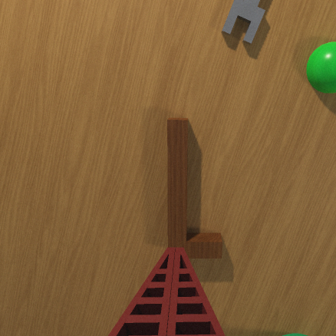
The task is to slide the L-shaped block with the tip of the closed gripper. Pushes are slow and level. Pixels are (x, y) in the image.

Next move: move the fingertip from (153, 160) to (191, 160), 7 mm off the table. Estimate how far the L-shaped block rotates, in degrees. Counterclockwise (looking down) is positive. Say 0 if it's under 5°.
-23
